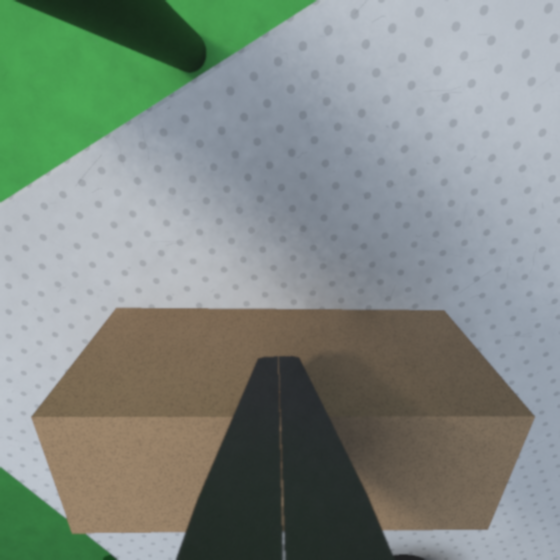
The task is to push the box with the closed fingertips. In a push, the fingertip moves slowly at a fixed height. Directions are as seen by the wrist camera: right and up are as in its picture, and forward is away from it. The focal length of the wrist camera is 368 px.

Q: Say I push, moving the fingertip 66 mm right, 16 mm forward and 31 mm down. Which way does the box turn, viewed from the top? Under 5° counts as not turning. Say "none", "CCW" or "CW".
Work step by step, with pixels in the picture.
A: The push goes from [278, 360] to [430, 424].
In the picture, it goes mostly right.
The center of mass is at [282, 407]. Projected to the push's height, it's at [284, 454].
The push's line passes above the center of mass.
Pushing right, above the center of mass, turns it clockwise.
Answer: CW
